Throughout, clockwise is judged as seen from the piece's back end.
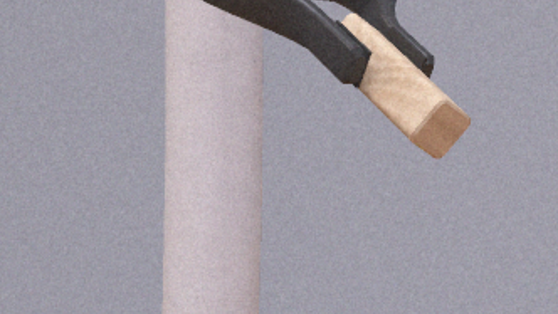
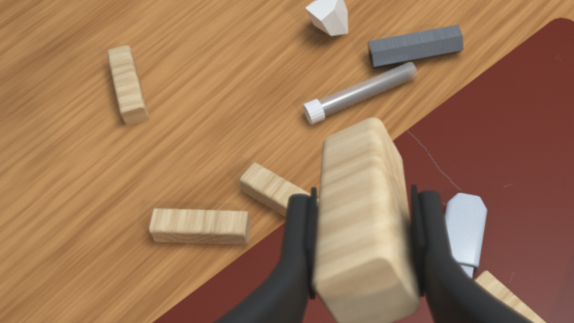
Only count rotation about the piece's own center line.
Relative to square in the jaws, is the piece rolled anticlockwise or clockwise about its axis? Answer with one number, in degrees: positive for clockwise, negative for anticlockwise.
-25.3

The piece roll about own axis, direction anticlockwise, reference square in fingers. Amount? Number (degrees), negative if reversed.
25.3
